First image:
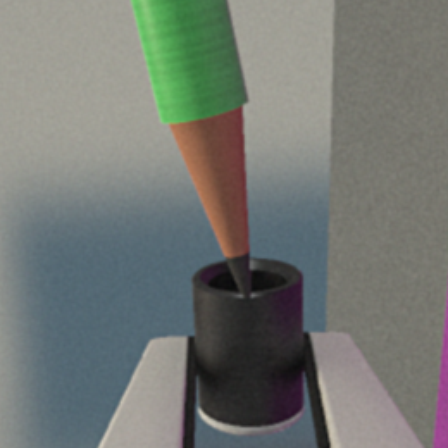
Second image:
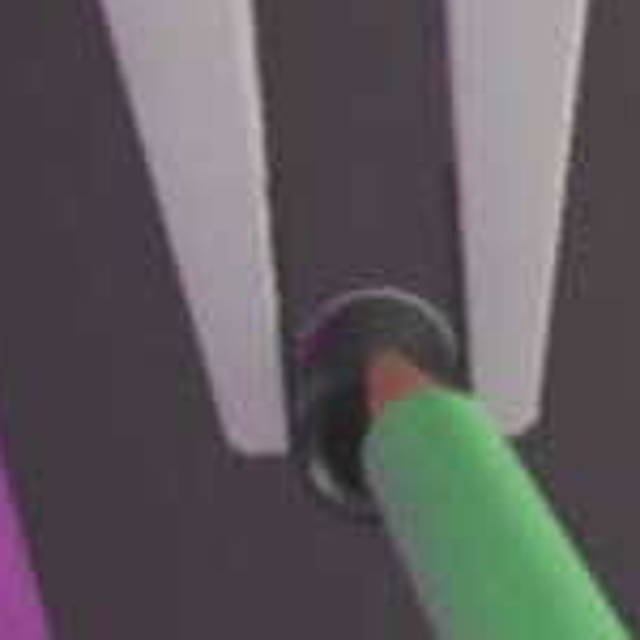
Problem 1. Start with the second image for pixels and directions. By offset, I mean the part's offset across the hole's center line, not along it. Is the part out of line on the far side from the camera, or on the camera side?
On the camera side, 14.8 mm.
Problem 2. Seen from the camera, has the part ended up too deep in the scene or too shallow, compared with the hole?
Too shallow
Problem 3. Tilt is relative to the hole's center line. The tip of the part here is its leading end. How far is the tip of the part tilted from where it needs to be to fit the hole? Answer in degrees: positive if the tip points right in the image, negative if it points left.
-10°
